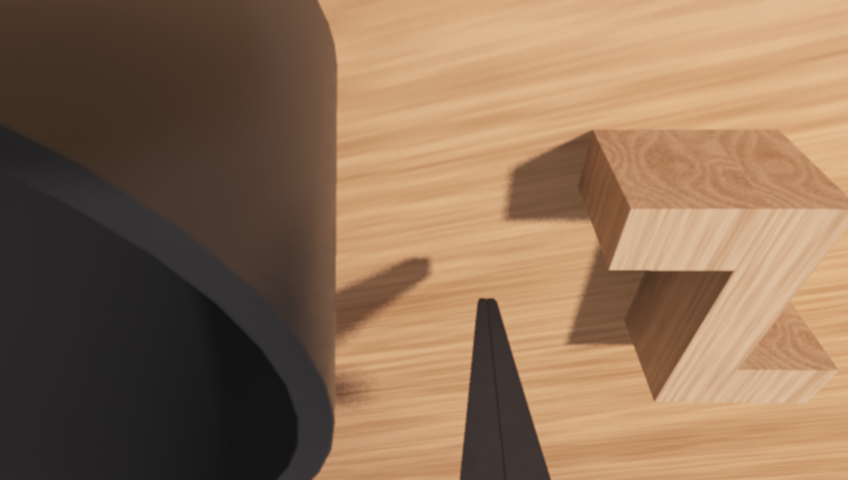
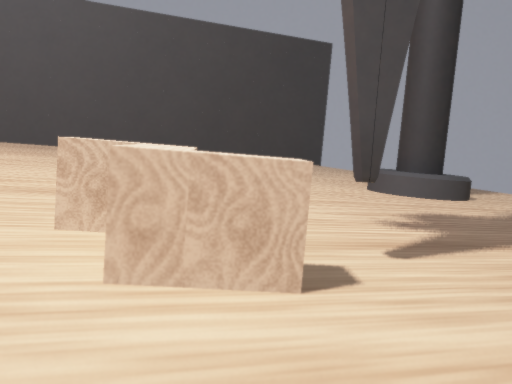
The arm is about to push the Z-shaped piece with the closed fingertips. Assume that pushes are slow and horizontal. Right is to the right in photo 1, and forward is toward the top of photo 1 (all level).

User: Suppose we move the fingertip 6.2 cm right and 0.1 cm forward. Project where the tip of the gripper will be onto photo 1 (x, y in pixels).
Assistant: (738, 306)

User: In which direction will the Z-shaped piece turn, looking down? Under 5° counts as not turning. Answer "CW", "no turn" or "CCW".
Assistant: no turn
